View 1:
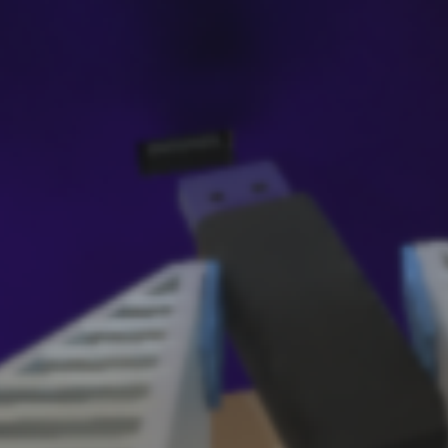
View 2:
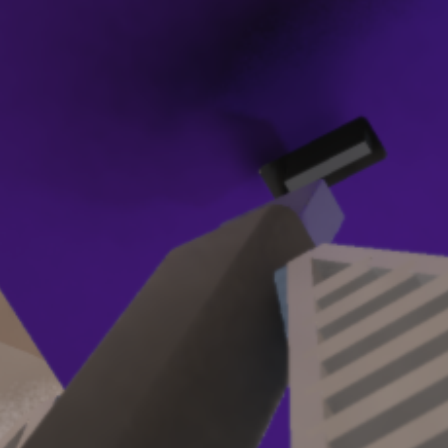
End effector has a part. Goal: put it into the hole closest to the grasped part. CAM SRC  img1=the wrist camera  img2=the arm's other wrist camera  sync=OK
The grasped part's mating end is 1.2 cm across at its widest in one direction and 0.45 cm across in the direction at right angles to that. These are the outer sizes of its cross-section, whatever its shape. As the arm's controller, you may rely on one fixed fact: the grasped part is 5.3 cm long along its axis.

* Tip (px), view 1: (226, 184)
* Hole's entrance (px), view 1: (185, 153)
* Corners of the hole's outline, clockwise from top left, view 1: (134, 141), (231, 129), (235, 164), (139, 177)
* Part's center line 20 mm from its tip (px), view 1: (277, 275)
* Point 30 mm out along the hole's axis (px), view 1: (211, 273)
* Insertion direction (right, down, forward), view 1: [-0.19, -0.28, 0.94]
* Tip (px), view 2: (281, 220)
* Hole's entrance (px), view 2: (322, 163)
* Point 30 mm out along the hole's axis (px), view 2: (307, 292)
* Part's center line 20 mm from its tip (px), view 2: (225, 312)
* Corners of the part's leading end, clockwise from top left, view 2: (219, 223), (323, 176), (345, 217), (242, 263)
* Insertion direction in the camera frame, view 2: [0.13, -0.22, 0.97]
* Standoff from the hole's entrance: 10.2 mm
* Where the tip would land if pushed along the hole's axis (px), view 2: (288, 181)
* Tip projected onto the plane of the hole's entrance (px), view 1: (216, 148)
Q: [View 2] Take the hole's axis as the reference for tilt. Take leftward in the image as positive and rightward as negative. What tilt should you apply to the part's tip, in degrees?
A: 10°
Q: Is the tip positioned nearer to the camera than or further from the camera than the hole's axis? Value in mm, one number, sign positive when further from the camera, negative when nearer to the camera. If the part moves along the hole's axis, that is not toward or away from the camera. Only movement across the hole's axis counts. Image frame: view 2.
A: 2.6
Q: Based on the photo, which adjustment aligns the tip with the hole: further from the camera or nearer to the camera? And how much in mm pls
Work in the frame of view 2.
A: 2.6 mm nearer
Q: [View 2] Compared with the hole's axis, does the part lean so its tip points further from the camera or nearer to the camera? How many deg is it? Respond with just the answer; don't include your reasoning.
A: 1° nearer
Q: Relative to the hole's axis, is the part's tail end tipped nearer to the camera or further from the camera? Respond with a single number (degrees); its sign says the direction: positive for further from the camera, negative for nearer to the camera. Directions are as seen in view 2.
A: 1
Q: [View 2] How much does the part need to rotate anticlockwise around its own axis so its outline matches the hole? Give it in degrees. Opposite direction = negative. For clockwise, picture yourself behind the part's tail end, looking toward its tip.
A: 0
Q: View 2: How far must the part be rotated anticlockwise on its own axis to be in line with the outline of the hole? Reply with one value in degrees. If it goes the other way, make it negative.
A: 0
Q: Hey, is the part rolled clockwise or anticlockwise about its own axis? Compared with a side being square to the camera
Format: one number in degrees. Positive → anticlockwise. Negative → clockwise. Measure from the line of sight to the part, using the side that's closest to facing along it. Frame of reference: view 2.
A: -31
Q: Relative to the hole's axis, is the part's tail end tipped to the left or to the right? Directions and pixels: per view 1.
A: Right
